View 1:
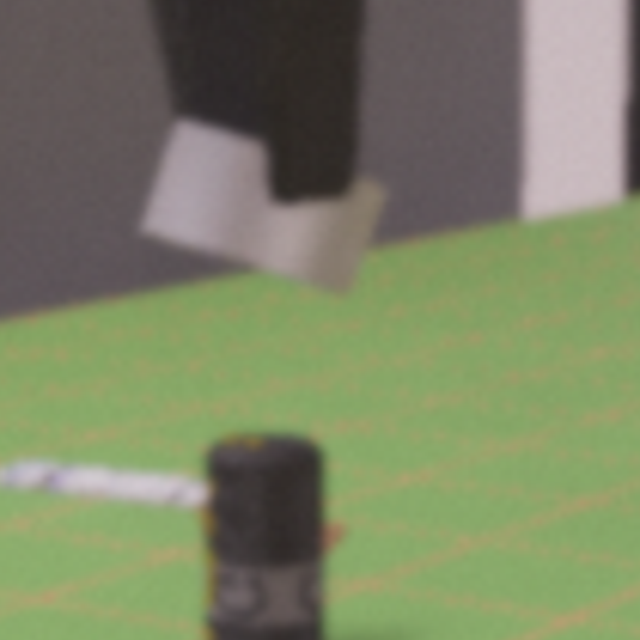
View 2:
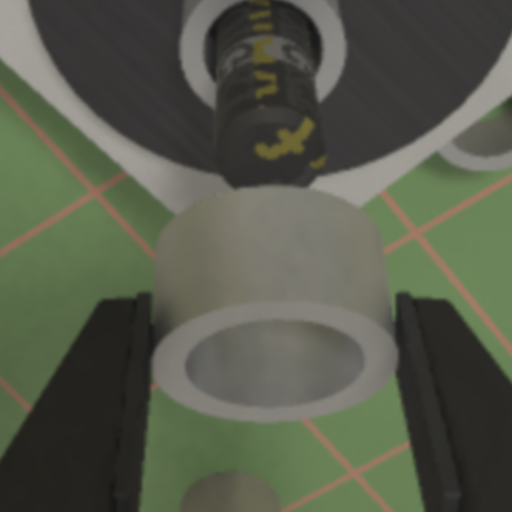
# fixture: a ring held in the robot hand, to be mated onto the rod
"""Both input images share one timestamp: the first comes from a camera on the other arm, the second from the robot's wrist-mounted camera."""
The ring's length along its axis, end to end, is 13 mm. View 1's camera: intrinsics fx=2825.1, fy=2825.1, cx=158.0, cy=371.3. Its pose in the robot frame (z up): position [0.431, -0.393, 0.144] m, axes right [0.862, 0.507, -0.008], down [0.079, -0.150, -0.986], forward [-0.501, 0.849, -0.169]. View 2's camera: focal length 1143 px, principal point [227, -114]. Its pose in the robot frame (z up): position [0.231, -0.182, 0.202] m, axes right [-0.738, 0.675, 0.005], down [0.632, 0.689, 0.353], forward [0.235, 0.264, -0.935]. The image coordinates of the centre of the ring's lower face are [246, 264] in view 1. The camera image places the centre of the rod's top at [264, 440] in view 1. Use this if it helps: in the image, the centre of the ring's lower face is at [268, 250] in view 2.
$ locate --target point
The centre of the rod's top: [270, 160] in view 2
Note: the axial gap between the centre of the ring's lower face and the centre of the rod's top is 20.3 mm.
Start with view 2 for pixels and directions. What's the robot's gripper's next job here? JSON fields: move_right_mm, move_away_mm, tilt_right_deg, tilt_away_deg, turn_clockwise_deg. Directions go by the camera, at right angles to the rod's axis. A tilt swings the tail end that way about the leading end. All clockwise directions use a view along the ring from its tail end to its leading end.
{"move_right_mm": 0.9, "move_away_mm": 2.5, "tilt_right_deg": 0, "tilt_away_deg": -20, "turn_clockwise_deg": 0}
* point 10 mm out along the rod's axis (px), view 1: [264, 353]
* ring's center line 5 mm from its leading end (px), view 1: [260, 221]
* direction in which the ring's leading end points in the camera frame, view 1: [-0.31, 0.95, 0.05]
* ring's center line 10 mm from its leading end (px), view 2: [273, 340]
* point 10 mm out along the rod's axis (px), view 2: [274, 210]
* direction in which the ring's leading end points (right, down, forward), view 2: [-0.02, -0.65, 0.76]
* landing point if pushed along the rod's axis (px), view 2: [262, 143]
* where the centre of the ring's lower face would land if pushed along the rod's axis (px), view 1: [246, 443]

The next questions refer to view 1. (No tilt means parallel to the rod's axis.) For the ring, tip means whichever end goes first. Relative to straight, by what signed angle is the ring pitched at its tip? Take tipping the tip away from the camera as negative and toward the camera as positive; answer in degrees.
+8°

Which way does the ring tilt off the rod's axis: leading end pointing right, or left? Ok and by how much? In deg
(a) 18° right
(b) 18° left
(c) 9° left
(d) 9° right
b

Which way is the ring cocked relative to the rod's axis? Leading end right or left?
left
